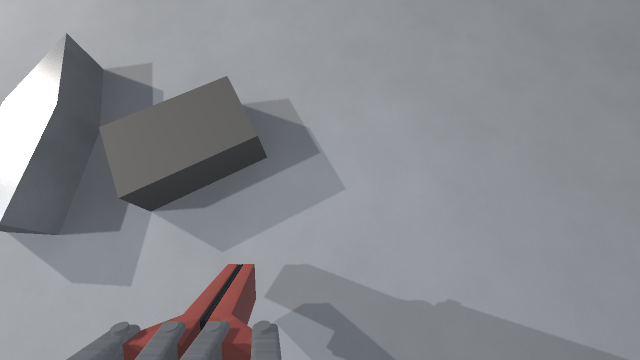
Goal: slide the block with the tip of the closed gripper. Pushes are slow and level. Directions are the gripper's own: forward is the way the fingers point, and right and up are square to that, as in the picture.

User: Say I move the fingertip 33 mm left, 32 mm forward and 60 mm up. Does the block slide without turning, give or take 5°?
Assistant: Yes.
